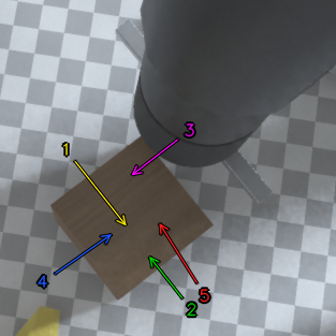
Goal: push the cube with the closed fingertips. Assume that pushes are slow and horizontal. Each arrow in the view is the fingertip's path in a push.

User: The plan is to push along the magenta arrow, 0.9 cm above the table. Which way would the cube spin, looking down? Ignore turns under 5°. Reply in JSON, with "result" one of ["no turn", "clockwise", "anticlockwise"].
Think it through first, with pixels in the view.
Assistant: The push goes from (177, 139) to (132, 174).
In the view, it goes mostly left.
The center of mass is at (128, 222). Projected to the push's height, it's at (126, 226).
The push's line passes above the center of mass.
Pushing left, above the center of mass, turns it counterclockwise.
Answer: {"result": "anticlockwise"}
